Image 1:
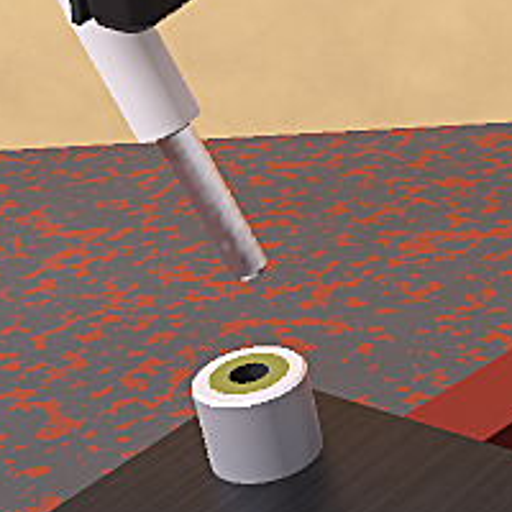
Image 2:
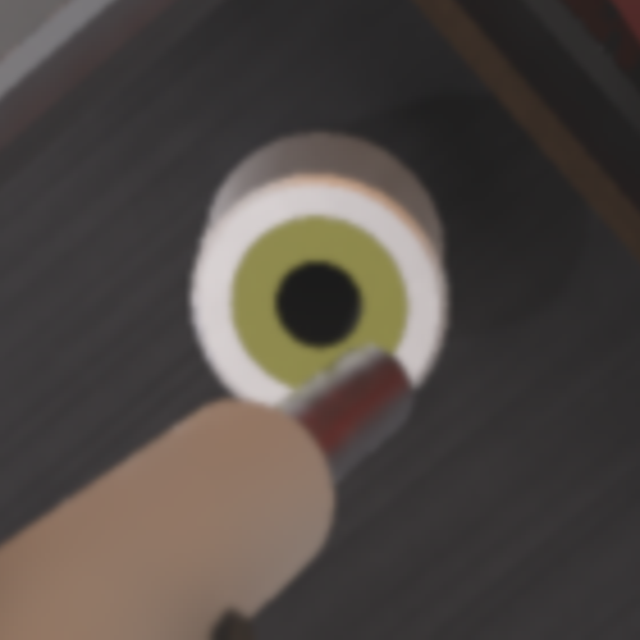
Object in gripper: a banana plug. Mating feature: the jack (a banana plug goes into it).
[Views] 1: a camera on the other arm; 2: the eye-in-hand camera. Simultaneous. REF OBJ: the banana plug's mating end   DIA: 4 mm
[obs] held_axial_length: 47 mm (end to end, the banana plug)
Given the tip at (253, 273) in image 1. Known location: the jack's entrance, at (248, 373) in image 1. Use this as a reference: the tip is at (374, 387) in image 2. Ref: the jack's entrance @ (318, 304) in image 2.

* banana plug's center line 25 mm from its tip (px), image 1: (135, 63)
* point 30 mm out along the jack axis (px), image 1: (188, 116)
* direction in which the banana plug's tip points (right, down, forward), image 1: [0.39, 0.81, 0.43]
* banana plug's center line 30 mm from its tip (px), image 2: (138, 578)

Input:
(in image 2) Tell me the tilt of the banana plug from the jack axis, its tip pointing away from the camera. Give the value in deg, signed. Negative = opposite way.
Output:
3

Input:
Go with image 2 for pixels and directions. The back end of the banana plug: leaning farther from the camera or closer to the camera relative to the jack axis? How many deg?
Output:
closer, 3°

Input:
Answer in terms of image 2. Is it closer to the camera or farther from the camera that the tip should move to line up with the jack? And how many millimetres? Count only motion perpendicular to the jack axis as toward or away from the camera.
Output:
closer, 0.2 mm
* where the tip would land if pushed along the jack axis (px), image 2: (376, 314)

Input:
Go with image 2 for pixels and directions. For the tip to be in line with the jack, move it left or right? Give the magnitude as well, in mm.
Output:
left, 2.9 mm

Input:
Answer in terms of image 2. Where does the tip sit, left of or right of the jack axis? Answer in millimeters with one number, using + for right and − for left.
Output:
2.9
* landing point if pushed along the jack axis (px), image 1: (274, 369)
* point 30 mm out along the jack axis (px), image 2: (297, 515)

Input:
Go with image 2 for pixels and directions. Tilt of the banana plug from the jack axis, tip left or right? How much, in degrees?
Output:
right, 16°
